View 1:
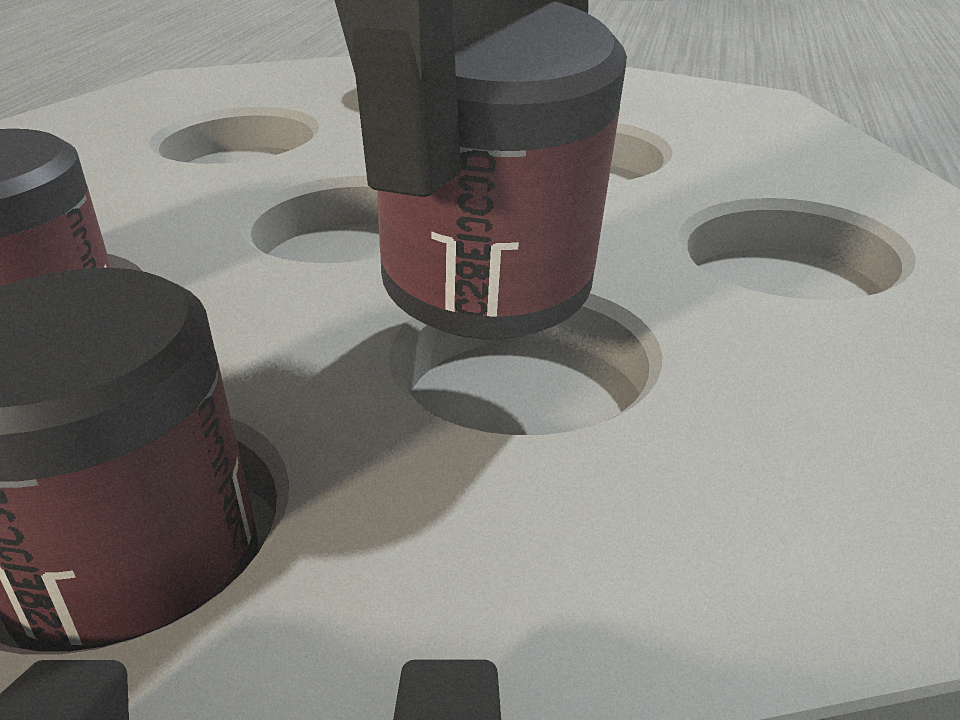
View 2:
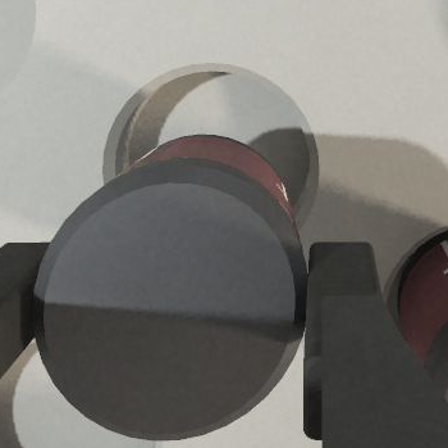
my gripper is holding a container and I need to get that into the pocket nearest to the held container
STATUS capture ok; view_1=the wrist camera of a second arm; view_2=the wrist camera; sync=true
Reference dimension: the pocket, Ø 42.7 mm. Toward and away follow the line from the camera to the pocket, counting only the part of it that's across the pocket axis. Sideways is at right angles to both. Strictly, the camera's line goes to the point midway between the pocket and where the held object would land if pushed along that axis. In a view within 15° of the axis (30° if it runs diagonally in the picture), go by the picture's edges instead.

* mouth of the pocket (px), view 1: (524, 350)
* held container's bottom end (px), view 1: (486, 280)
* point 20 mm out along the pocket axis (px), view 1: (524, 245)
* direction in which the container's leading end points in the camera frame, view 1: [-0.04, 0.75, 0.66]
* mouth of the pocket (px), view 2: (211, 170)
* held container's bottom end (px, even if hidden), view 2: (202, 222)
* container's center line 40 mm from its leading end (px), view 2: (174, 303)
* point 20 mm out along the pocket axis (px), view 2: (193, 201)
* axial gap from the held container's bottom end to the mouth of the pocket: 12 mm
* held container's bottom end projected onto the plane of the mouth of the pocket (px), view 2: (213, 201)
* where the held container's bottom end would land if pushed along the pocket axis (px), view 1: (488, 342)
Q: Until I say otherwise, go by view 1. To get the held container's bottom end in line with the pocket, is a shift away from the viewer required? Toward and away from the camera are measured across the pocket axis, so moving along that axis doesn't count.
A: no
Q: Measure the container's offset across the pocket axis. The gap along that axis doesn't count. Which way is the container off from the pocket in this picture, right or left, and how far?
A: Left, 6 mm
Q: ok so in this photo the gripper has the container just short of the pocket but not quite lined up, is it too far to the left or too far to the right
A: too far to the left
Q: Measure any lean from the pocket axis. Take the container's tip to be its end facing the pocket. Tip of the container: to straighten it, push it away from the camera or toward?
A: Toward
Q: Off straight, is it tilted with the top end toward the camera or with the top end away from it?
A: Top toward
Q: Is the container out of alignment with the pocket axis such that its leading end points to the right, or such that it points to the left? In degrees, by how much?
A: left, 3.8°
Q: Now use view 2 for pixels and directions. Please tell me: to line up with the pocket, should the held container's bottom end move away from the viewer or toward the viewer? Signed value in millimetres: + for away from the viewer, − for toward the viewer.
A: -6
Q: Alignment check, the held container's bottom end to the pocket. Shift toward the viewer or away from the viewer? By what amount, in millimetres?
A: toward, 6 mm
